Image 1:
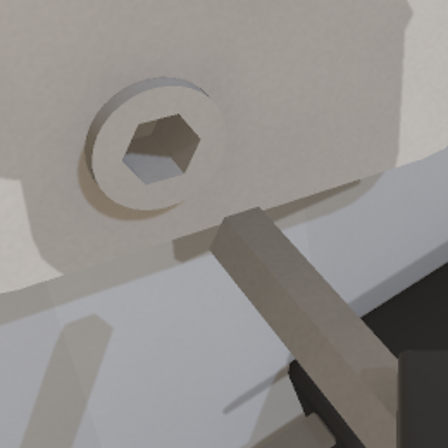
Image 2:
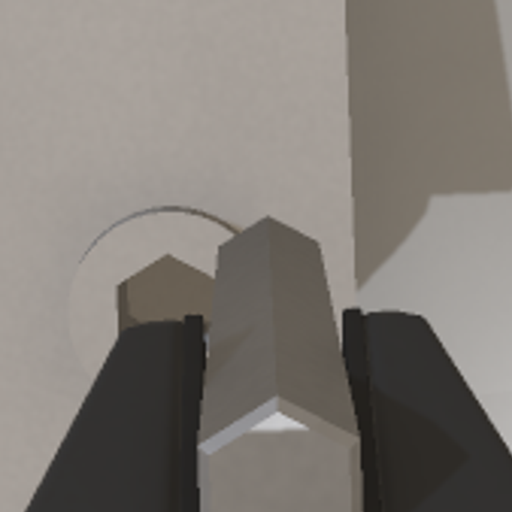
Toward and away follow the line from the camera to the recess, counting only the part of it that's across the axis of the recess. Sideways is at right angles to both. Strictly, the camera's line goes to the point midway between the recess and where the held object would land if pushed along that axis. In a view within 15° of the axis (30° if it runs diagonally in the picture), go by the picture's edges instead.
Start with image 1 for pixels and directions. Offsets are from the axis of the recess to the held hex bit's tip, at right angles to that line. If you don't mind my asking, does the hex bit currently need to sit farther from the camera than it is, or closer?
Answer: closer
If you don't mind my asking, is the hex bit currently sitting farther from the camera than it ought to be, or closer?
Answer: farther
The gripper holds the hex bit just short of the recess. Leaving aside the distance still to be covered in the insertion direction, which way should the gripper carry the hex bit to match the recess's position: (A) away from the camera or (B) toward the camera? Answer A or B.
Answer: B
